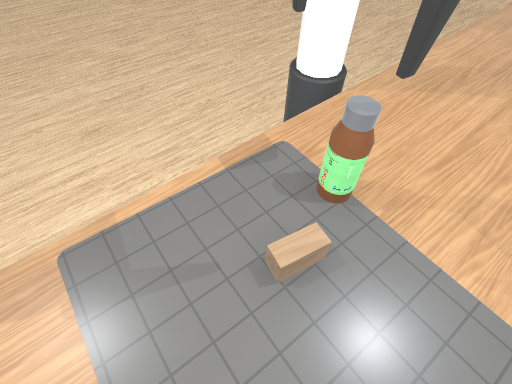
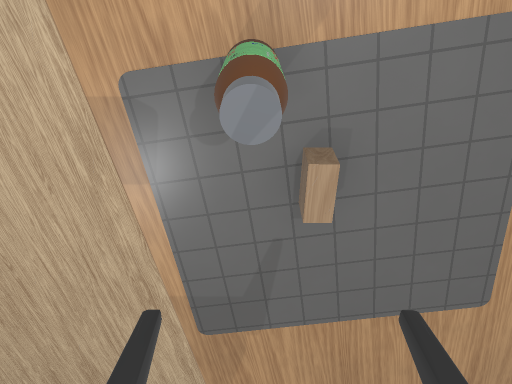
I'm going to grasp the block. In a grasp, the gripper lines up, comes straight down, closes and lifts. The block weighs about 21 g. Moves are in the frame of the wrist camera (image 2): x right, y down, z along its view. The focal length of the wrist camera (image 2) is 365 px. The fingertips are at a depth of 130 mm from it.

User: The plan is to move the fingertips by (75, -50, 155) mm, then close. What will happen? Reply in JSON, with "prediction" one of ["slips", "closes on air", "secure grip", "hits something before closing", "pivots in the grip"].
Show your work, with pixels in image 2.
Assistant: Open fingertips: (309, 183) and (417, 183)
Their height above the table: 16 mm
Way in: a finger hits the block at (306, 196).
Answer: {"prediction": "hits something before closing"}

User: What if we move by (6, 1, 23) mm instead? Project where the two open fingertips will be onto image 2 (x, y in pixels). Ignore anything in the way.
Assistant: (188, 299) and (391, 299)

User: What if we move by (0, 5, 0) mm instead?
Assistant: (161, 328) and (399, 328)

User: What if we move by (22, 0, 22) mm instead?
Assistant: (228, 297) and (431, 297)
